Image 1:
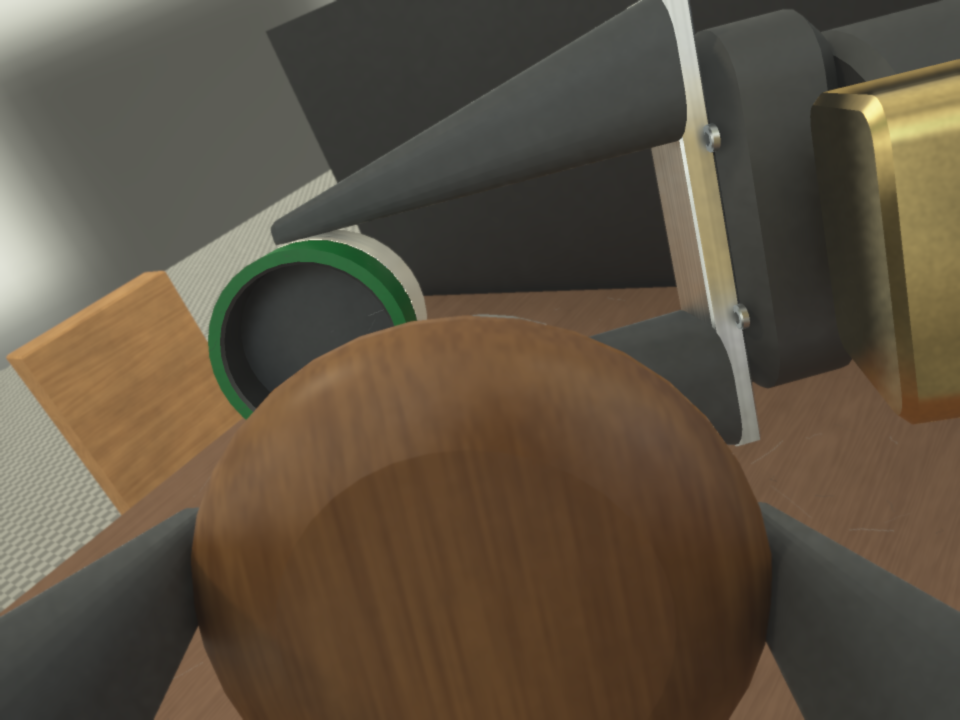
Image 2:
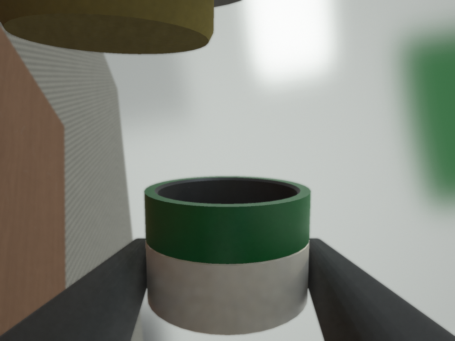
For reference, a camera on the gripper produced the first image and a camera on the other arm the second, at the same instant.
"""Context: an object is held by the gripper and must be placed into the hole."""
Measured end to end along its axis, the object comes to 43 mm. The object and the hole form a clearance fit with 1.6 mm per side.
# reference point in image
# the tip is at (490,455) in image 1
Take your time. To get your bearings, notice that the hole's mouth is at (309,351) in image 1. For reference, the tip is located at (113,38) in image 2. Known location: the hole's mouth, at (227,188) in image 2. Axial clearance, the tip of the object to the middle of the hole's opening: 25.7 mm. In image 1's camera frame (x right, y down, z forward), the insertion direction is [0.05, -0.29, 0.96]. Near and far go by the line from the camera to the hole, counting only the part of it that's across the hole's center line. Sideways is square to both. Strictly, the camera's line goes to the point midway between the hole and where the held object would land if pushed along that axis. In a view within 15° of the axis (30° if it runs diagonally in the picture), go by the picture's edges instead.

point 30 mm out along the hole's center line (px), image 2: (227,46)
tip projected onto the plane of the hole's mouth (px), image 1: (495,396)

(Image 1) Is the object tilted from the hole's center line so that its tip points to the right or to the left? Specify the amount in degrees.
0°
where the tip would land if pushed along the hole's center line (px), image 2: (120,225)
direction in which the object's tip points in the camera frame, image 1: [0.05, -0.28, 0.96]

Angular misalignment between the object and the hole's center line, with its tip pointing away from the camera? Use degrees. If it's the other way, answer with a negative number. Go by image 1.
1

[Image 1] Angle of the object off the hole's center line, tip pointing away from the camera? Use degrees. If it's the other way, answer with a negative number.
1
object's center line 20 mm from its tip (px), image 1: (484,520)
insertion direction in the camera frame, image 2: [0.00, 0.99, 0.13]

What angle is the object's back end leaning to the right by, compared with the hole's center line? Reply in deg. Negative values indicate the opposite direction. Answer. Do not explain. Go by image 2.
1

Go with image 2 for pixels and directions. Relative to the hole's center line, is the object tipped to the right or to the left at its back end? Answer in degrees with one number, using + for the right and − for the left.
1
